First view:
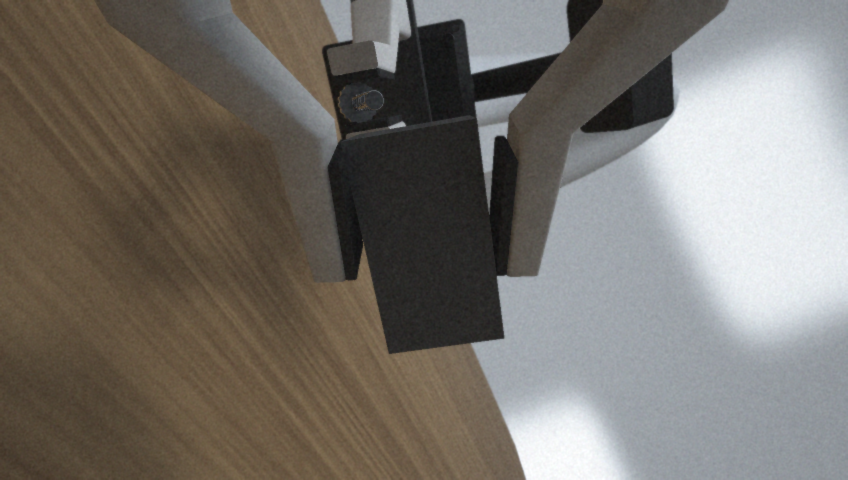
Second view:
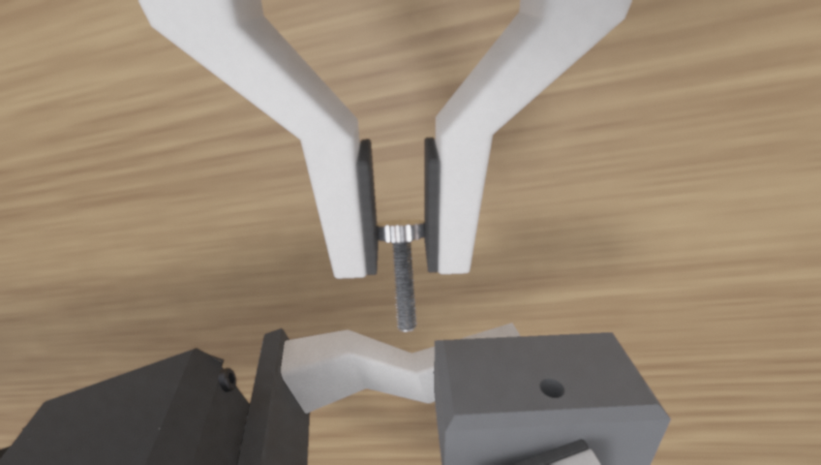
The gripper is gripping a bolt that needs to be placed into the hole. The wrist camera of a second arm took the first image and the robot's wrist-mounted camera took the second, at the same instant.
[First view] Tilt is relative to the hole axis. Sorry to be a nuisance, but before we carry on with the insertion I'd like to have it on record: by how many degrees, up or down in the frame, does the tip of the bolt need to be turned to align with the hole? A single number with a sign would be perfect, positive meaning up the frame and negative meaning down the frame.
-2°
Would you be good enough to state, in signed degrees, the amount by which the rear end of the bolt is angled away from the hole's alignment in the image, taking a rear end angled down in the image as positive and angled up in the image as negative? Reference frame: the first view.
+2°
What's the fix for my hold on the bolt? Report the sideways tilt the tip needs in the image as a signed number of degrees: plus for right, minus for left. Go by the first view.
-20°
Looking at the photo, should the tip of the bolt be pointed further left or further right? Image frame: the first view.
It should be pointed further left.
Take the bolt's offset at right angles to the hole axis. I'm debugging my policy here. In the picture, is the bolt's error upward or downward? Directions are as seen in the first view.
Upward
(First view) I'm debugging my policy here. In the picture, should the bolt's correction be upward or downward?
Downward
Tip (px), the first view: (374, 100)
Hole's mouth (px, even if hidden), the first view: (452, 219)
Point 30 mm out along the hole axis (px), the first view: (448, 190)
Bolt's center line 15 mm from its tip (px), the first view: (361, 102)
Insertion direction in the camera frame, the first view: [-0.02, 0.32, -0.95]
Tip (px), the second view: (407, 327)
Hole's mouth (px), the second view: (552, 388)
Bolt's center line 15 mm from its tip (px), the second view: (402, 254)
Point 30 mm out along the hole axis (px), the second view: (582, 246)
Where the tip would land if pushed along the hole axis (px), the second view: (407, 347)
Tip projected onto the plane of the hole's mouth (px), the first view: (370, 100)
